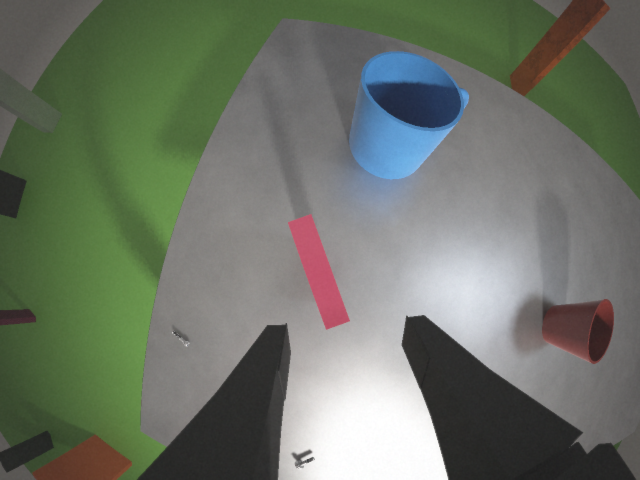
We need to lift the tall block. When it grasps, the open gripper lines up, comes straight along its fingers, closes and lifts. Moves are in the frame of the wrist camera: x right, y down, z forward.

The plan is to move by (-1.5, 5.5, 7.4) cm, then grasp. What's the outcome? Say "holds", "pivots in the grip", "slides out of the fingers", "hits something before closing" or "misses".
misses

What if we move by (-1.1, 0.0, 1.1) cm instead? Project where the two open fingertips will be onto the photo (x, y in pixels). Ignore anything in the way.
(268, 328) and (373, 324)

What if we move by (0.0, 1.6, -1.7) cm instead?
(285, 391) and (412, 381)
